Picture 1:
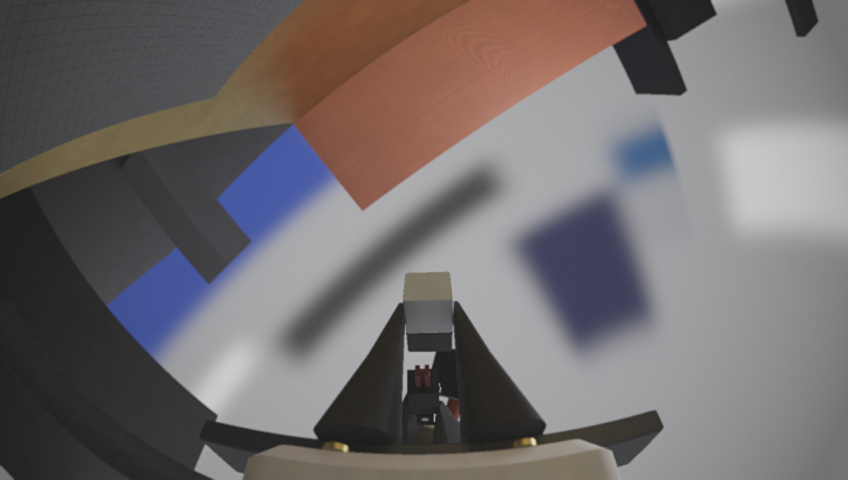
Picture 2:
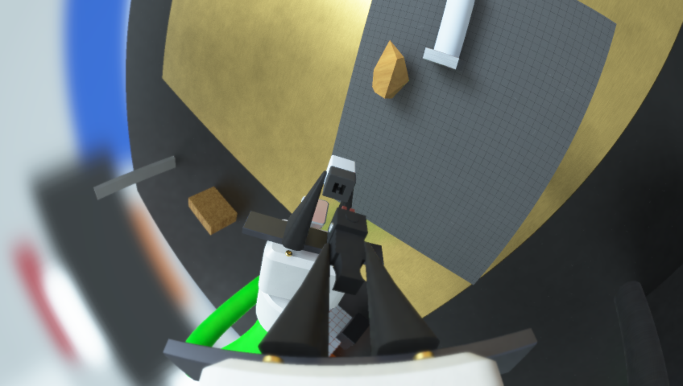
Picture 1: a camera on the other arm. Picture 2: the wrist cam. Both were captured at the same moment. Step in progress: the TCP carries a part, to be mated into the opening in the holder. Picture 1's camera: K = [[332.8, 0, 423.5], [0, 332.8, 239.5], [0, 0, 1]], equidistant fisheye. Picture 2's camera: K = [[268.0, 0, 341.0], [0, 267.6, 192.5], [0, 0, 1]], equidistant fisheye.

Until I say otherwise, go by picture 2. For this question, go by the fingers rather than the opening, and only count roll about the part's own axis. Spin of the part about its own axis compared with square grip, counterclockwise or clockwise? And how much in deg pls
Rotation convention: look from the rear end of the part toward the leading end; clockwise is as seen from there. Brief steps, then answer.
Across its leading end, its midline runs from [340, 210] to [352, 214]
Square in the fingers, that would run from [340, 212] to [352, 212]
So it's rolled about 23° clockwise
=> clockwise, 23°
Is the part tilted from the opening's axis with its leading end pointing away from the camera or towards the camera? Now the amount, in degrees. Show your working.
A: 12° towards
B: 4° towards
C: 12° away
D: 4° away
Leading end at [346, 212]
30 mm back along its center line: [347, 254]
If it were straight, that would be at [345, 257]
The difference has a component of 3.3 px towards the camera
At about 1.65 px/mm, that's 3.3 / 1.65 = 2.0 mm
Its rear end leans asin(2.0 / 30) = 4° that way, so its leading end points away from the camera
=> D
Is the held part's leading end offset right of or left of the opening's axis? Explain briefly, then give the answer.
Leading end at [346, 212], opening at [338, 188]
Gap along the axis ≈ 23.7 mm
Pushed straight in, it lands at [346, 186]
Its miss has a component of 7.9 px right
Scale that way ≈ 1.77 px/mm
Offset = 7.9 / 1.77 = 4.5 mm
=> right
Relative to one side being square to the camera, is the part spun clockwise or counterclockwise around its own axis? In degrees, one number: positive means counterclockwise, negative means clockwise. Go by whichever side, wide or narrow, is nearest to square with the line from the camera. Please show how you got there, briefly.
Across its leading end, its midline runs from [340, 210] to [352, 214]
Square to the camera, that would run from [340, 212] to [352, 212]
So it's rolled about 22° clockwise
=> -22
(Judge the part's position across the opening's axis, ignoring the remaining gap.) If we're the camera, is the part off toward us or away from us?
toward us
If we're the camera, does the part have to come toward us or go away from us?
away from us
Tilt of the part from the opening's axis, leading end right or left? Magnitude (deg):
left, 1°
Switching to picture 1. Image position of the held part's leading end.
[422, 370]
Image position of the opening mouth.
[429, 336]
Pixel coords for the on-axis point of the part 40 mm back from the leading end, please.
[425, 412]
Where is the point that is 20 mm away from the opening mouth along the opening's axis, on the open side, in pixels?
[431, 370]
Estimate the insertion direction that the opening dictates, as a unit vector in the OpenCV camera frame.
[-0.04, -0.88, -0.48]
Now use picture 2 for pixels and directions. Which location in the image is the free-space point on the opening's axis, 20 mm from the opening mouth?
[337, 210]
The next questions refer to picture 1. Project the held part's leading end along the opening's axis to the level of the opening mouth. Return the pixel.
[419, 331]
